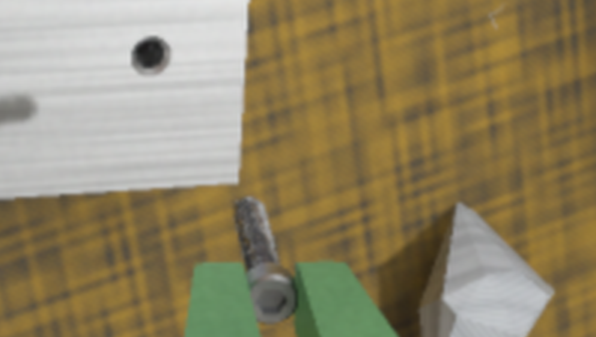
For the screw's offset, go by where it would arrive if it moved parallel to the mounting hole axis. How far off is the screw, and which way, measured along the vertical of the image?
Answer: 2.7 mm toward the bottom
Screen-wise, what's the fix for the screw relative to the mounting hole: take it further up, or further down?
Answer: Take it further up on the screen.
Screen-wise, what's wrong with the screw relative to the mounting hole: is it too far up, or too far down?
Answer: It's too far down on the screen.
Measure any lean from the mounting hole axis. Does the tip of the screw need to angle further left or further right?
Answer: Further left
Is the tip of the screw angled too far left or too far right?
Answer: Too far right
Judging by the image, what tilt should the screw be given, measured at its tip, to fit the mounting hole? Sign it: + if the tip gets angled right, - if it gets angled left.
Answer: -11°
